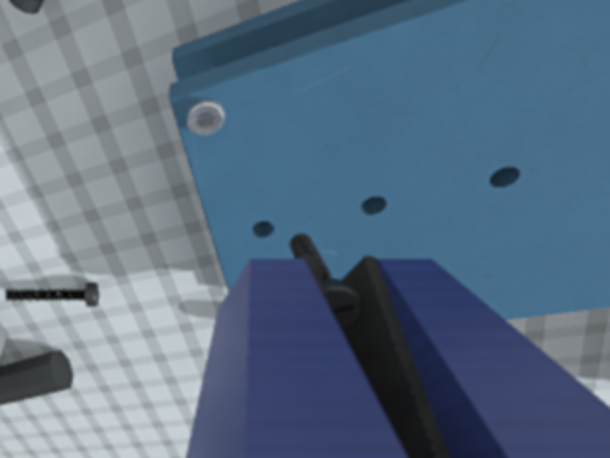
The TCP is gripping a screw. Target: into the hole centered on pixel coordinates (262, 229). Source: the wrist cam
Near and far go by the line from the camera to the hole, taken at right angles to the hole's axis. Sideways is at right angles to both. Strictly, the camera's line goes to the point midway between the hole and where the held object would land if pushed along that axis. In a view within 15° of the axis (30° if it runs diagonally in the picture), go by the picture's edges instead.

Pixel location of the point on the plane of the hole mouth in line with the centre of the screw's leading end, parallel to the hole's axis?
(293, 208)
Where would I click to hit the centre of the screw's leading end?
(300, 242)
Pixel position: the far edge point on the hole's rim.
(264, 237)
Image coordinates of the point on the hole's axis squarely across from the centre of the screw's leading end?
(267, 263)
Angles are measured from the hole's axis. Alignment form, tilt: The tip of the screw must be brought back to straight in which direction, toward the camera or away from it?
The tip must be brought back 17° toward the camera.
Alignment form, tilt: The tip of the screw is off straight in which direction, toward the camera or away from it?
The tip is off straight by 17° away from the camera.
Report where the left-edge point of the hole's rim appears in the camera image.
(251, 231)
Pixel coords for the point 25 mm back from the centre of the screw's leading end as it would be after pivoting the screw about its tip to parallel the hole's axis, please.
(318, 337)
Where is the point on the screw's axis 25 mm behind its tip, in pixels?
(327, 297)
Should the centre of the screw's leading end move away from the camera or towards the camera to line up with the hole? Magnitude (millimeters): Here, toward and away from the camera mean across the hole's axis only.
away, 4.0 mm
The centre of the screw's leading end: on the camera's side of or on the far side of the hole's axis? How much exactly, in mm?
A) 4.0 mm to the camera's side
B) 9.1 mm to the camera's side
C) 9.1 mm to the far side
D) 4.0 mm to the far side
A
